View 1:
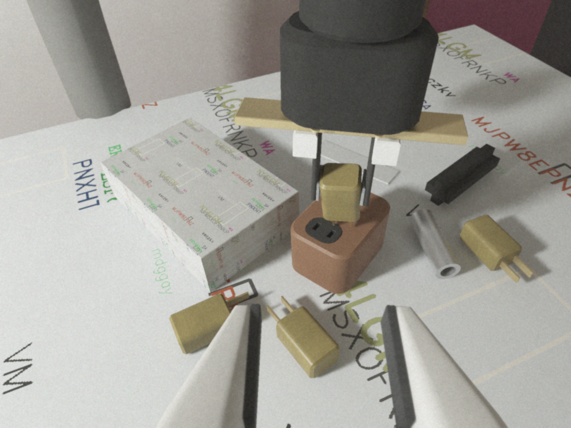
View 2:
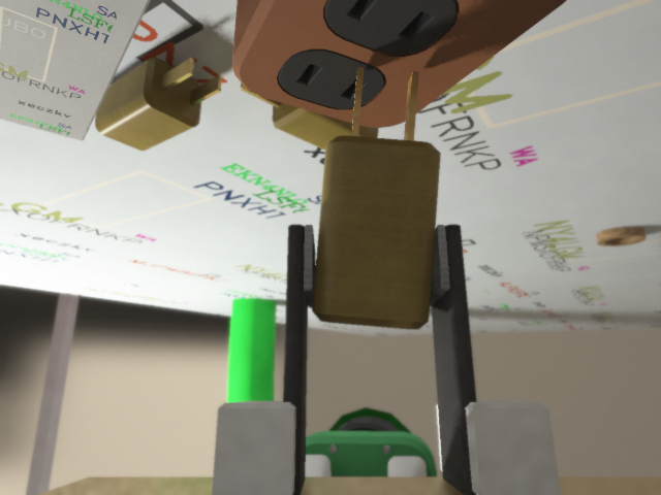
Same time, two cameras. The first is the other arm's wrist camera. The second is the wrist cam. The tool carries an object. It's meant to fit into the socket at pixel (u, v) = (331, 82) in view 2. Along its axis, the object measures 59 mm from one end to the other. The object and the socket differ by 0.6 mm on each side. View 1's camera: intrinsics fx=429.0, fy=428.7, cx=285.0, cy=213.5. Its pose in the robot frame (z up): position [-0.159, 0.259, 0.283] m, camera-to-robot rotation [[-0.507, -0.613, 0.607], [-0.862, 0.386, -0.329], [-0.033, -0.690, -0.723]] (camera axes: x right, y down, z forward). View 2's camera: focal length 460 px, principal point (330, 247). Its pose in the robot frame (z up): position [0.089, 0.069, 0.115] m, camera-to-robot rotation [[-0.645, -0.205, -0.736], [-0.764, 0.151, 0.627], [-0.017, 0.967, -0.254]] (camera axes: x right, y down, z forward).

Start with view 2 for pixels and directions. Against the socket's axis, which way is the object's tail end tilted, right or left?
Left

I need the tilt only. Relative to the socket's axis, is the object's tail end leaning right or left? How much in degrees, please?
4.4 deg left

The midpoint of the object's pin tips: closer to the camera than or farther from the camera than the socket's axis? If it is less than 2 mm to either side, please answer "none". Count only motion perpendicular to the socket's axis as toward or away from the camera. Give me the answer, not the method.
Closer

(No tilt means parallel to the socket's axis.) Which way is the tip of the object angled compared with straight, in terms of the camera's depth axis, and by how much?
Toward the camera, 11.8°

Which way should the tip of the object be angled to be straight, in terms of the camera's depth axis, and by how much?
Away from the camera, 11.8°

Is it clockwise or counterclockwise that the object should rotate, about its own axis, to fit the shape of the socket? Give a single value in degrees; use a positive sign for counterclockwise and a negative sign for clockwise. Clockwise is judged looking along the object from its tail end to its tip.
-27.5

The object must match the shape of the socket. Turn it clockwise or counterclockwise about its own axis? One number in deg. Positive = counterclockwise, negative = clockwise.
-27.5
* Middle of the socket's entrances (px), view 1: (323, 229)
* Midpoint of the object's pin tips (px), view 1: (342, 222)
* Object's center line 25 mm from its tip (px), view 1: (341, 204)
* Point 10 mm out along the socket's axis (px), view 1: (324, 220)
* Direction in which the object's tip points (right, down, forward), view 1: [0.13, 0.53, 0.84]
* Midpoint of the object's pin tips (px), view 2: (386, 74)
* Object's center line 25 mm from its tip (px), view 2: (378, 178)
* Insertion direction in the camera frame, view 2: [0.02, -0.97, 0.25]
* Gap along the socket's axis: 2.3 mm
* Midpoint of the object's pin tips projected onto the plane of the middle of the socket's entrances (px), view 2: (386, 65)
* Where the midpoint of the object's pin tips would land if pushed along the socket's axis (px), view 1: (342, 224)

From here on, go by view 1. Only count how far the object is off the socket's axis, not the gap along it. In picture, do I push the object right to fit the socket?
No

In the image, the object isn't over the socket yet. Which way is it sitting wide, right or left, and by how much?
Right, 13.3 mm

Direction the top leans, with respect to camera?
Toward the camera.

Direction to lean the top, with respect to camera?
Away from the camera.
